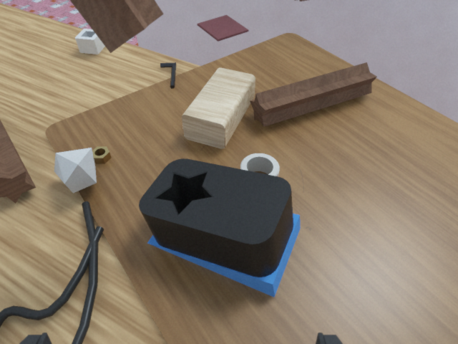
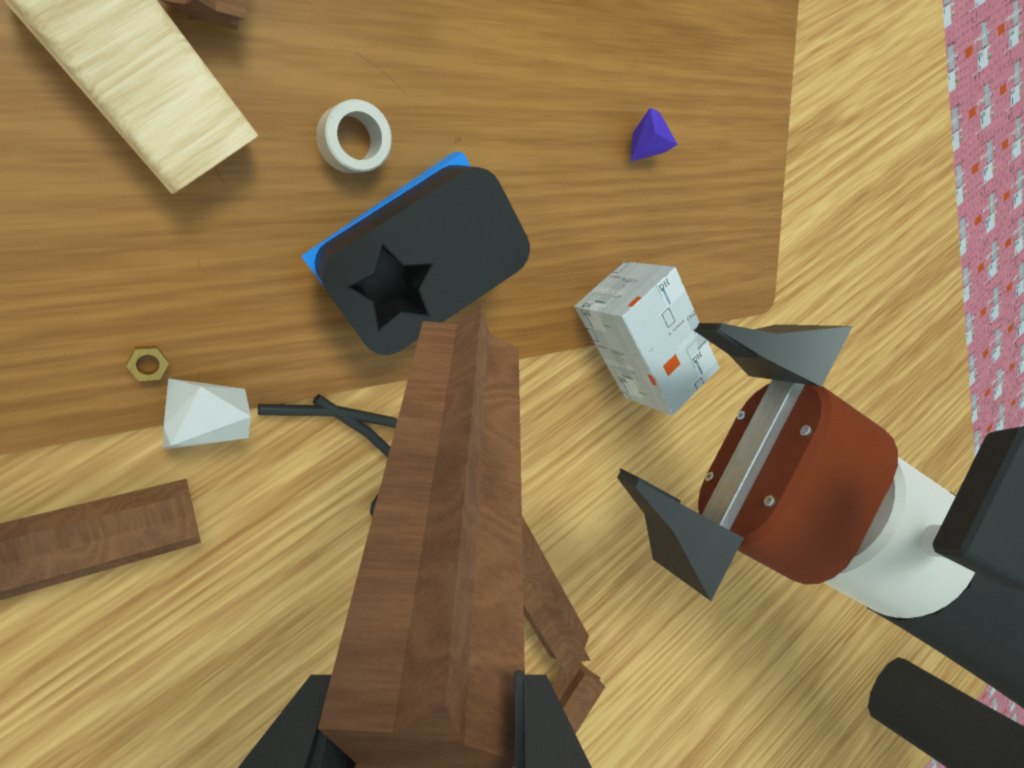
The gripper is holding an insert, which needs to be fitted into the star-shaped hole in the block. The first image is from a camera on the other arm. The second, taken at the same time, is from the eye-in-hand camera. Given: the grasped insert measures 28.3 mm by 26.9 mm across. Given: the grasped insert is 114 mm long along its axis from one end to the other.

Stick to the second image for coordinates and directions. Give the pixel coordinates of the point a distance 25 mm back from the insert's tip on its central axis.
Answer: (461, 396)
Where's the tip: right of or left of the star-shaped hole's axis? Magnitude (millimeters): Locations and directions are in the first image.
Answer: 2.6 mm right
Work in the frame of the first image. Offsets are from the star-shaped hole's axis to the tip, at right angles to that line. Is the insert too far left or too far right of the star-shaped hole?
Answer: right
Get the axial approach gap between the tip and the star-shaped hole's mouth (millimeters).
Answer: 95.1
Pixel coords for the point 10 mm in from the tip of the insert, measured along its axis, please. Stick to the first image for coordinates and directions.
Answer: (119, 12)
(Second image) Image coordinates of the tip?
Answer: (467, 348)
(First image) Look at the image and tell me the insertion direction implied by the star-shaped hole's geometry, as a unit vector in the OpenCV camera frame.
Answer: [0.17, 0.71, 0.68]
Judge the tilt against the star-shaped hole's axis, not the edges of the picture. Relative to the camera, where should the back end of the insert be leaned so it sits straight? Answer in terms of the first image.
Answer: Toward the camera
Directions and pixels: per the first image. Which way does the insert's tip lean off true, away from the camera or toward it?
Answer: Toward
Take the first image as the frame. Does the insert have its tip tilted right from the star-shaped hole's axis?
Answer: Yes
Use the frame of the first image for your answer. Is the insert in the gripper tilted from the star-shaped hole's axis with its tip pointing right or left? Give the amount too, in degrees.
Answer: 17° right
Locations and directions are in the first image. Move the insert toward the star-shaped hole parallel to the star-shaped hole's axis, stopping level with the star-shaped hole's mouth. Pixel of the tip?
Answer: (189, 188)
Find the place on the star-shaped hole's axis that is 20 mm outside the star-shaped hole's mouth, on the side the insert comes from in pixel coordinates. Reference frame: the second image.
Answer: (405, 299)
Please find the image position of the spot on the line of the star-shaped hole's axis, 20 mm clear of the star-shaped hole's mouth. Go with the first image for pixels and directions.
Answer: (176, 165)
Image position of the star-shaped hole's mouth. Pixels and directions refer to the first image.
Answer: (185, 189)
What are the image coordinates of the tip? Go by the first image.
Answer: (134, 34)
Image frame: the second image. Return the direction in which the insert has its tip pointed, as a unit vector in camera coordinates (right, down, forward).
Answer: [0.00, -0.54, 0.84]
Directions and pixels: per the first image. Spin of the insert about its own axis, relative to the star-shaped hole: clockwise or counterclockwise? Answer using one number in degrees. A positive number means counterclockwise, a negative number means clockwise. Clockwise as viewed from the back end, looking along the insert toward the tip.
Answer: -27
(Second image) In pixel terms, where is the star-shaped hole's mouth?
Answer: (395, 289)
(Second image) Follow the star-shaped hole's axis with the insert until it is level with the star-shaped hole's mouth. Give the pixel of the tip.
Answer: (397, 283)
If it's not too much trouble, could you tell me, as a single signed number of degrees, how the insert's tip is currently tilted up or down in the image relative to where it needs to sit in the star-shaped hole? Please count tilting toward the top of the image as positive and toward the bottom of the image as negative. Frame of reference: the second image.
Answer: +12°
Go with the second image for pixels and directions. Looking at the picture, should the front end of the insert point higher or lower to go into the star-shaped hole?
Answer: lower
